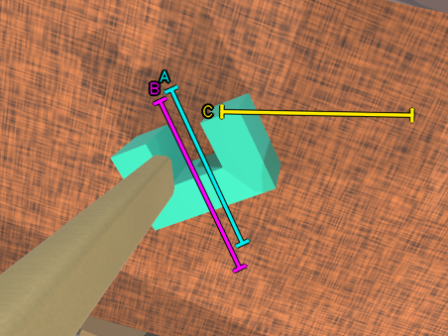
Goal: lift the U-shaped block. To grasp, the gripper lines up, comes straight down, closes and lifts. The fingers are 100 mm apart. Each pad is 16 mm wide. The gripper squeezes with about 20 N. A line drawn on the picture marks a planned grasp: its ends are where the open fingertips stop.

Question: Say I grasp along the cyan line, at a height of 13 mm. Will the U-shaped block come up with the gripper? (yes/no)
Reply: yes
